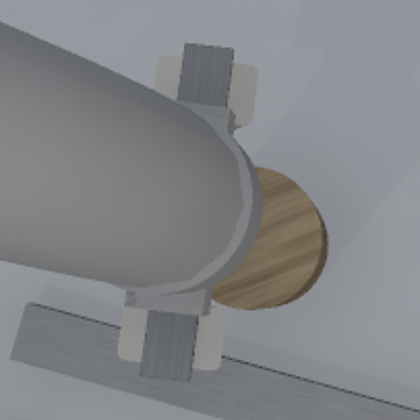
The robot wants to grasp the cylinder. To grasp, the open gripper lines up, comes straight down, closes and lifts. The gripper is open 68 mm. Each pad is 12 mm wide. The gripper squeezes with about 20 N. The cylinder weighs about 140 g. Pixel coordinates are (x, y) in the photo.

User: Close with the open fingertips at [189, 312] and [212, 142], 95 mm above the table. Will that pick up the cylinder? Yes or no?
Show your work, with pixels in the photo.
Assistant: Way in: clear.
Between the pads: nothing. They close 7 mm short of it.
Answer: No
